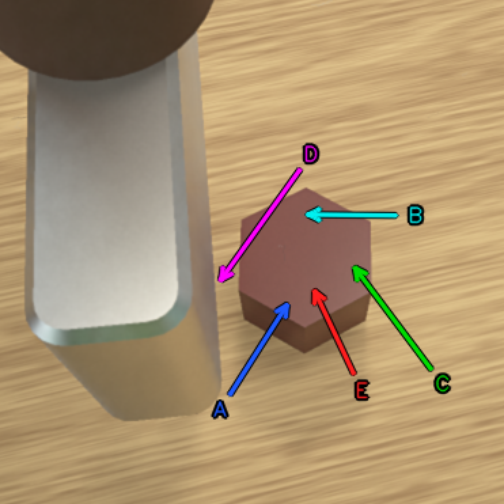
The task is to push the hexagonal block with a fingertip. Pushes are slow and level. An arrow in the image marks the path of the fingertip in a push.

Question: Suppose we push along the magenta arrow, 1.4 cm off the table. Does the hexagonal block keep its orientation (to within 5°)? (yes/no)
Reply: no
